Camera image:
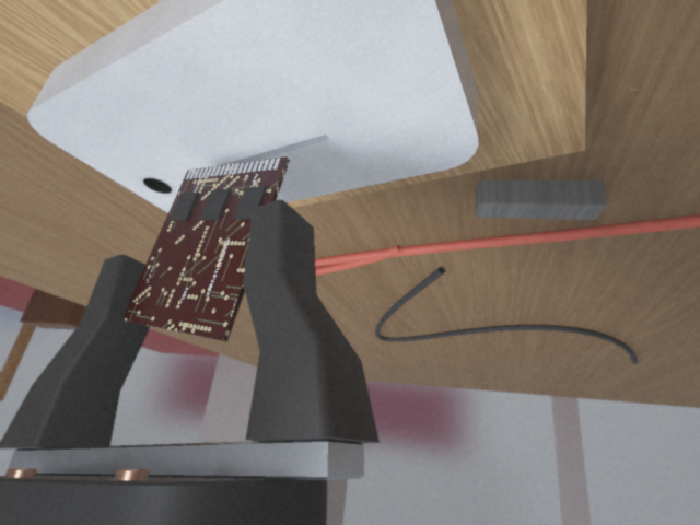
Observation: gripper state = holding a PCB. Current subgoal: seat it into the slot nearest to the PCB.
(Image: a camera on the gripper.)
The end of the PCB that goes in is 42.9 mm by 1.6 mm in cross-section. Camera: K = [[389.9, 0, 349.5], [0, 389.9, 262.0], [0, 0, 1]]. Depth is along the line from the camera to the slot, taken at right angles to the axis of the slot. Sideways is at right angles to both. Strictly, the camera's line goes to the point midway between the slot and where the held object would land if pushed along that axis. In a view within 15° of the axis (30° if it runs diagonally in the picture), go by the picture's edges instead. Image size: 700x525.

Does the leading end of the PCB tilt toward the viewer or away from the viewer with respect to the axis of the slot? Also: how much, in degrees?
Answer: Toward, 6°

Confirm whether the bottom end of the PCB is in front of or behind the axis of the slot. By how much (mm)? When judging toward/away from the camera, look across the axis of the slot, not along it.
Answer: In front, 0.8 mm

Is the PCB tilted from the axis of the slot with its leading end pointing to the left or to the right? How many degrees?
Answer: Right, 5°
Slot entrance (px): (270, 153)
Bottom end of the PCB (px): (234, 164)
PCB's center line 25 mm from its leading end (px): (205, 238)
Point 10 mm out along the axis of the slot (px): (264, 179)
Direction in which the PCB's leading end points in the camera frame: [0.24, -0.92, 0.32]
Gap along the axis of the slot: 8.8 mm
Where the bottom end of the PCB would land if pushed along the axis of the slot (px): (241, 141)
